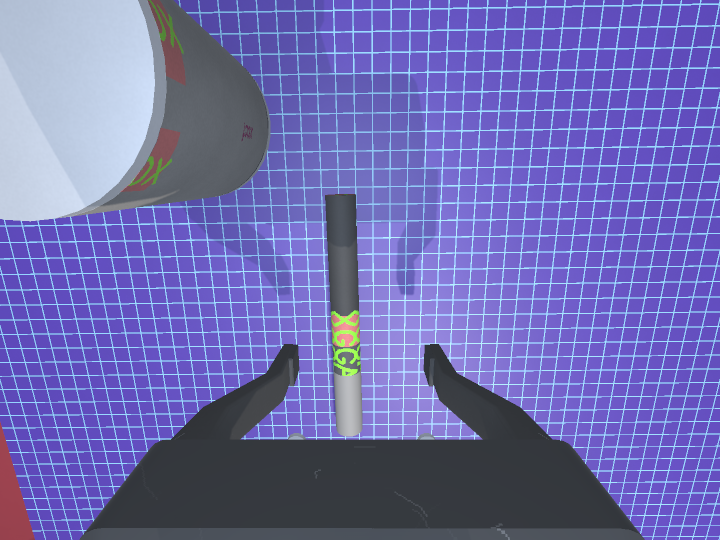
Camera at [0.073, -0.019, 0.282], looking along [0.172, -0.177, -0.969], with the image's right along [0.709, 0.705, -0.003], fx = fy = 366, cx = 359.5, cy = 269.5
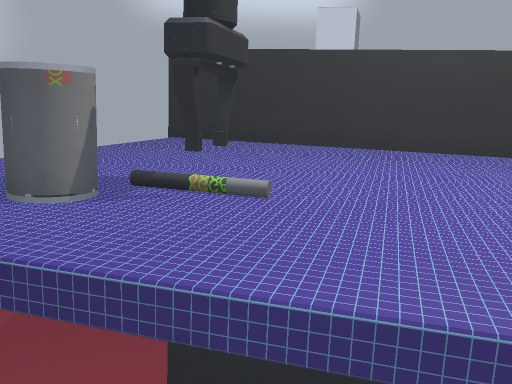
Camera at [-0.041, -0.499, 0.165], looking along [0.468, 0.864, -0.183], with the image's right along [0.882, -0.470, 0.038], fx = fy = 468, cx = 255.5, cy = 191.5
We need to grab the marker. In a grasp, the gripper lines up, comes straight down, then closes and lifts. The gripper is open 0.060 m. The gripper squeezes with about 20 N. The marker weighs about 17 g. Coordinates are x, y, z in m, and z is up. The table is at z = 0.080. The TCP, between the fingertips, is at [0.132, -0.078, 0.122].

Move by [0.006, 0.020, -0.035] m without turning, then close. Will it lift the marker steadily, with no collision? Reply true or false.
false

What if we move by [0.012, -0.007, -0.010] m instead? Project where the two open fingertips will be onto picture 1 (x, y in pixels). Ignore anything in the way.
[310, 370] and [426, 370]
